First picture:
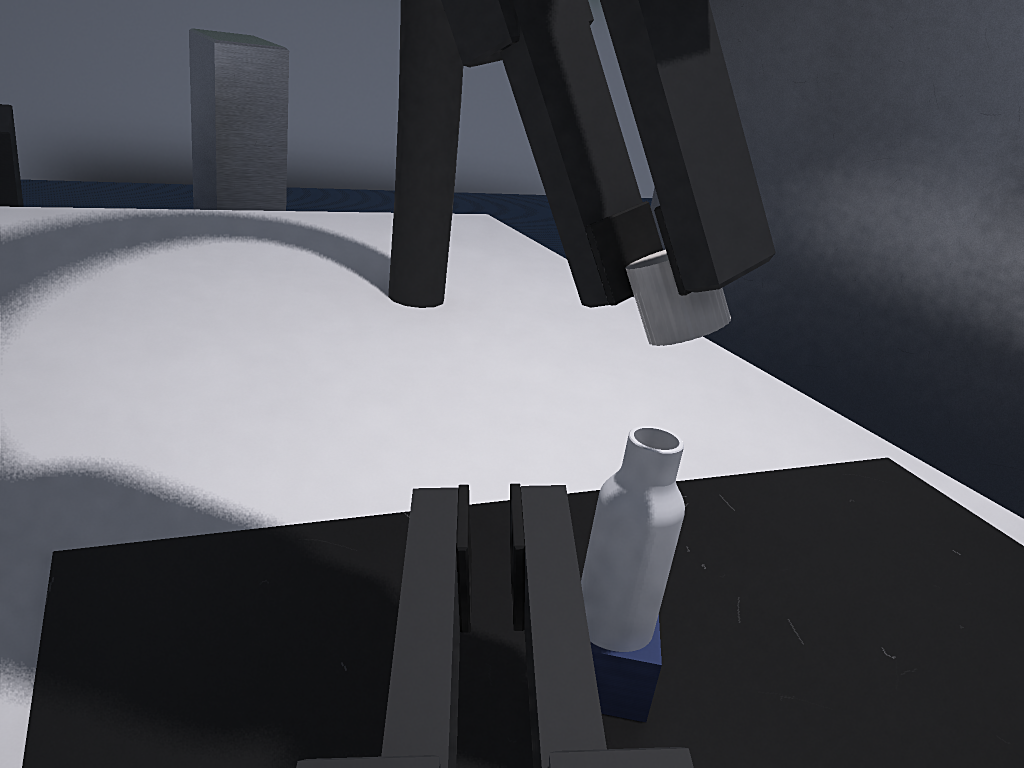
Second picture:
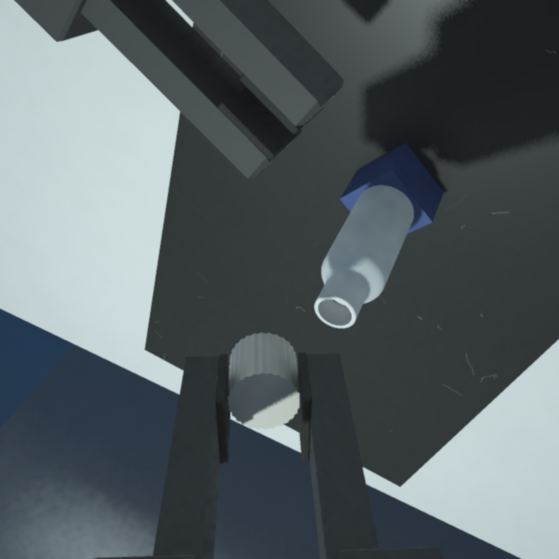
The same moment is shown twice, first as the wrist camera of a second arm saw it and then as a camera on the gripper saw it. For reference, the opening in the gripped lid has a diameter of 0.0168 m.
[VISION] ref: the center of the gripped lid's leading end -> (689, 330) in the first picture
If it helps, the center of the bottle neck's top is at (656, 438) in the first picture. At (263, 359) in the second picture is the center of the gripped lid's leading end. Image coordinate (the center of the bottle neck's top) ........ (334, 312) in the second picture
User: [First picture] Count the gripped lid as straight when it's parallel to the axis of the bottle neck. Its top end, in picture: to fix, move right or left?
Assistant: right

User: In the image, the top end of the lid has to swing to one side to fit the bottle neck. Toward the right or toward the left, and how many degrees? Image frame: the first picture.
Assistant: Toward the right, 28.4°

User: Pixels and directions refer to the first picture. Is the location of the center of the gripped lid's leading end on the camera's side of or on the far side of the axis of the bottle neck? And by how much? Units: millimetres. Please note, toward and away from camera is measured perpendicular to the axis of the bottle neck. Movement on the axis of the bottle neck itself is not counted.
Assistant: Camera's side, 16 mm

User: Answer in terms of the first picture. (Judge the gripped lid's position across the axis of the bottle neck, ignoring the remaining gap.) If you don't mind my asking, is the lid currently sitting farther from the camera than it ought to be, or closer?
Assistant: closer

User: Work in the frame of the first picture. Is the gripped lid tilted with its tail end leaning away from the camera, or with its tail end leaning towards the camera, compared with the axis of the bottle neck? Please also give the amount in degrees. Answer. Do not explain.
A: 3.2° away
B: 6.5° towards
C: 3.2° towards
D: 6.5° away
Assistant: A
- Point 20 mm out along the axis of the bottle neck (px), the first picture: (671, 375)
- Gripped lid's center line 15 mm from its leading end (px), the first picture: (672, 273)
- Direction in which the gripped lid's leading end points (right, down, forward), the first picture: [0.33, 0.92, 0.22]
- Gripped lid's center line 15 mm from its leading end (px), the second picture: (263, 390)
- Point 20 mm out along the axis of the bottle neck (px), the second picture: (315, 351)
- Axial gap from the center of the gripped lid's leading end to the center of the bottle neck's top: 39 mm
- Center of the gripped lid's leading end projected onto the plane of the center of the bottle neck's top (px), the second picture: (307, 281)
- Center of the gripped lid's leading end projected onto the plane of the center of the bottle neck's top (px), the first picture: (657, 465)
